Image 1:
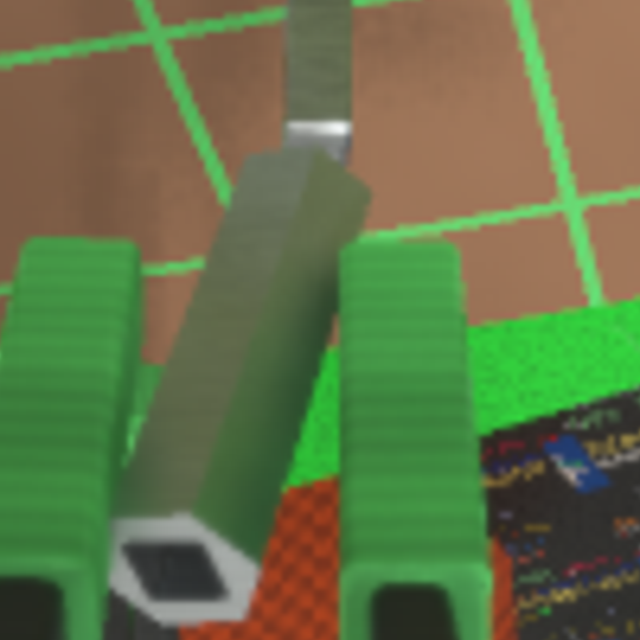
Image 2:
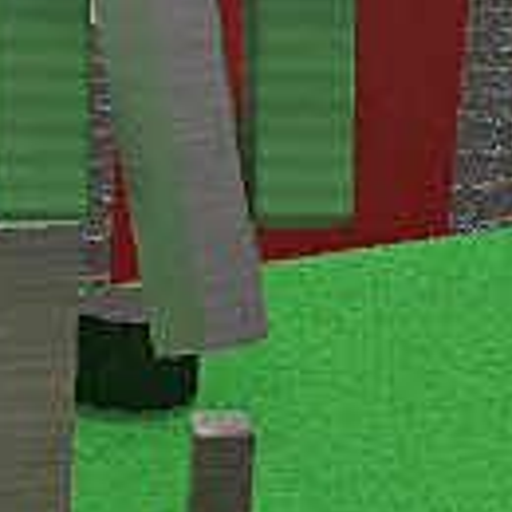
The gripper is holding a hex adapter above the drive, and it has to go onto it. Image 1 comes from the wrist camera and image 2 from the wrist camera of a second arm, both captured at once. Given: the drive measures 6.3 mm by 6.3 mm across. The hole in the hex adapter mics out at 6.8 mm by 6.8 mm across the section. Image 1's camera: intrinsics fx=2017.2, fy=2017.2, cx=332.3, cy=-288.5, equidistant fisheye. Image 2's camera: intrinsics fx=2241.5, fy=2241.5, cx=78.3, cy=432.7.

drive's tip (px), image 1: x=316, y=150
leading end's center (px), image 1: x=303, y=198
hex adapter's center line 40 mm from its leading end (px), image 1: x=193, y=519
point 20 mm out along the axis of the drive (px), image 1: x=315, y=319
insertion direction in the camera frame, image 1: [0.00, -0.58, 0.81]
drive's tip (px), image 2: x=223, y=419
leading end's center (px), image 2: x=213, y=343
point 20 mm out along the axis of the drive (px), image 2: x=234, y=232
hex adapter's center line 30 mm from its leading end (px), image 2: x=164, y=54
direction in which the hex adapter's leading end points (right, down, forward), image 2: [0.18, 0.97, 0.18]
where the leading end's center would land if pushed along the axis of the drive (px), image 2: x=209, y=413
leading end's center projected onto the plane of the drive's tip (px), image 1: x=304, y=136
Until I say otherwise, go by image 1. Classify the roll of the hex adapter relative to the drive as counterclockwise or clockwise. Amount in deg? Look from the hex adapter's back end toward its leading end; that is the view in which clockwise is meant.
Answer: counterclockwise, 22°
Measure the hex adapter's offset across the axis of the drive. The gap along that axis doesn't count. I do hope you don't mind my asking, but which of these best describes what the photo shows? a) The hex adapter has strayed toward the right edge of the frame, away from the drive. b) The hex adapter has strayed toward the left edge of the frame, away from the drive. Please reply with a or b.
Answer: b
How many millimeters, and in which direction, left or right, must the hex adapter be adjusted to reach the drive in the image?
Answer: 1.2 mm, right
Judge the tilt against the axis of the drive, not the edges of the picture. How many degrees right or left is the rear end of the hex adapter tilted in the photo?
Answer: 11° left.
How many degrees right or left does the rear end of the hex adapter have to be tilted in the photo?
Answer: 11° right.
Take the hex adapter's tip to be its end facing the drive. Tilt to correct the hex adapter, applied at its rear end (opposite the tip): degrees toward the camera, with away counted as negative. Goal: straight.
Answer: -10°
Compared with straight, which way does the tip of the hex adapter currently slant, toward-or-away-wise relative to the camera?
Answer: Away from the camera
